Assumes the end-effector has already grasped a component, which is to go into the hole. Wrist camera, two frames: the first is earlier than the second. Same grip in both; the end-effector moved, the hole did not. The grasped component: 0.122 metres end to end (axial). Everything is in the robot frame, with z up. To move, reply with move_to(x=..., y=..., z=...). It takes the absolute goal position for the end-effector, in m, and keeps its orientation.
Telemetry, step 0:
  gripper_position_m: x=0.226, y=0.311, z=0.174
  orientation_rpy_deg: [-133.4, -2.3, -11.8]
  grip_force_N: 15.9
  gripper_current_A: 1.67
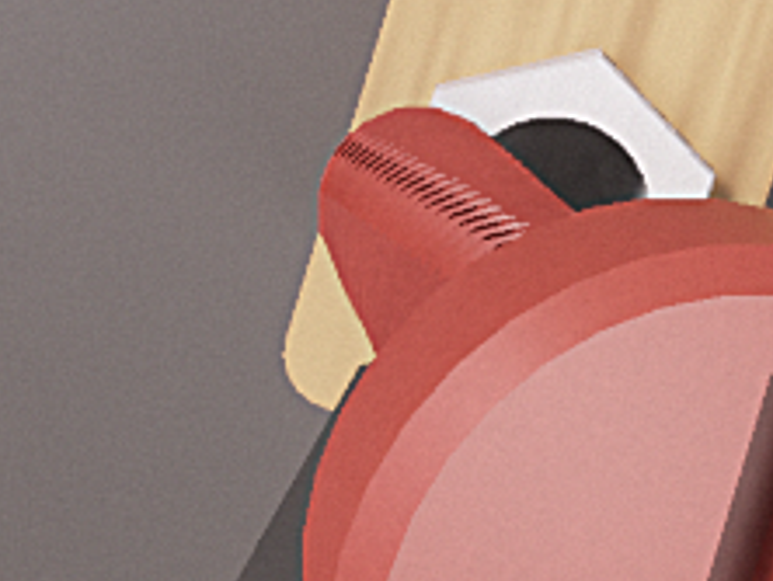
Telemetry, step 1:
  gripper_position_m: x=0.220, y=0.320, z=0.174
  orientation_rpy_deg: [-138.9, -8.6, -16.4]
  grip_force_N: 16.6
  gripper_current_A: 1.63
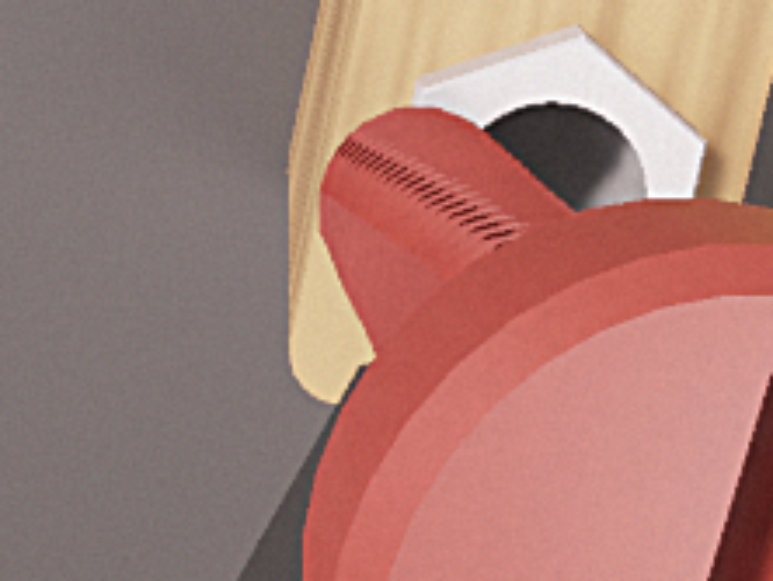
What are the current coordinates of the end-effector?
x=0.220, y=0.320, z=0.174
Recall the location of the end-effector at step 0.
x=0.226, y=0.311, z=0.174
